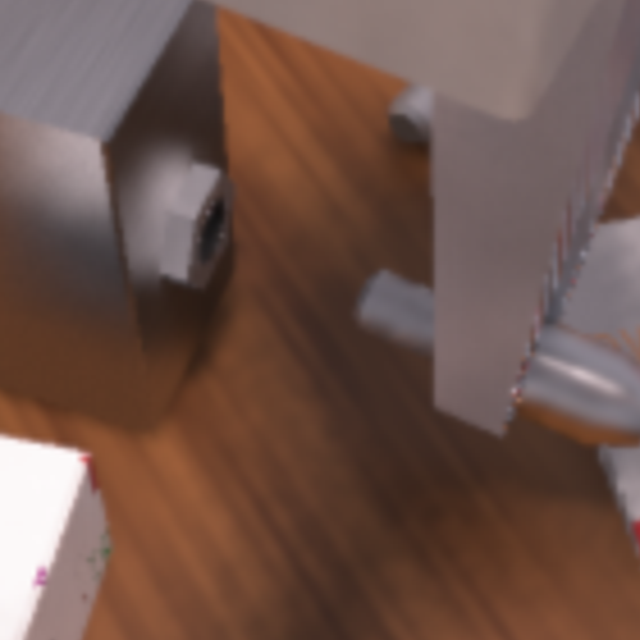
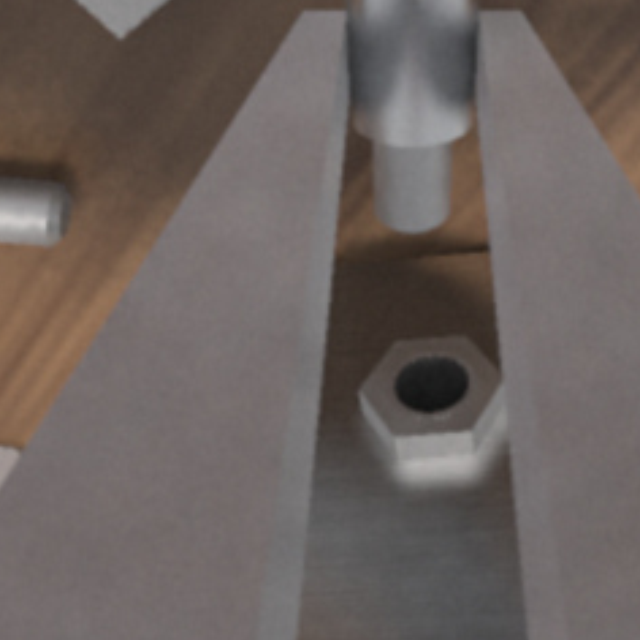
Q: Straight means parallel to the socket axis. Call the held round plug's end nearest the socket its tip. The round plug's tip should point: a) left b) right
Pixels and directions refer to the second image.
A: b

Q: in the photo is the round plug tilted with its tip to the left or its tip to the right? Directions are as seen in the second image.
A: left

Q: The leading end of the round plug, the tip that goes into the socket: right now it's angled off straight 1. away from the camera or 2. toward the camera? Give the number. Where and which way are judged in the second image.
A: 2

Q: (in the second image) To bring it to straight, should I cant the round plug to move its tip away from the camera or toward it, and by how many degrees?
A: Tip away from the camera, 1.7°

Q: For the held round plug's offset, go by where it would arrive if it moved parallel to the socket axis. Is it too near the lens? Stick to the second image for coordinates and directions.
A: No

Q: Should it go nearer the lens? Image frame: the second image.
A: Yes
